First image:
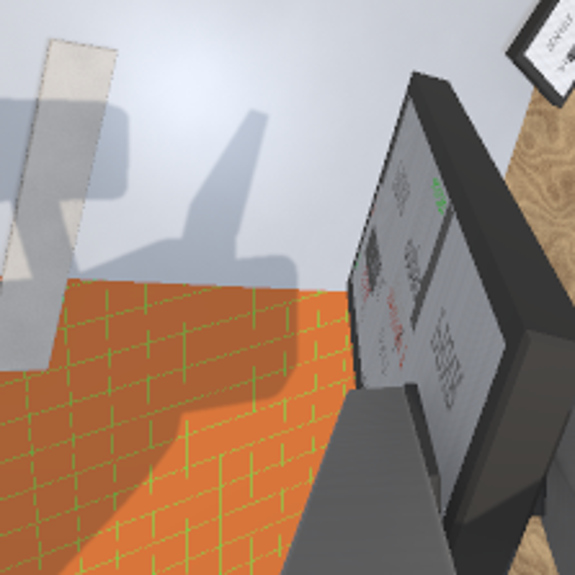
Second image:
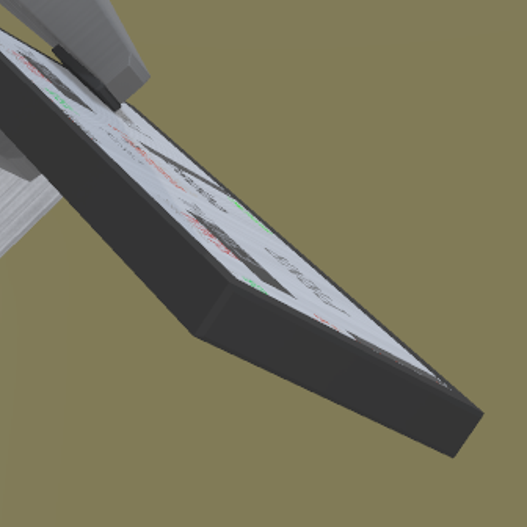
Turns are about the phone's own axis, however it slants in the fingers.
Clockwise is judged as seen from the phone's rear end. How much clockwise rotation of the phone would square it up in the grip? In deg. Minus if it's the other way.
-17
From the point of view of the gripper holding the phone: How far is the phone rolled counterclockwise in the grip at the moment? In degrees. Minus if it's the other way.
-17
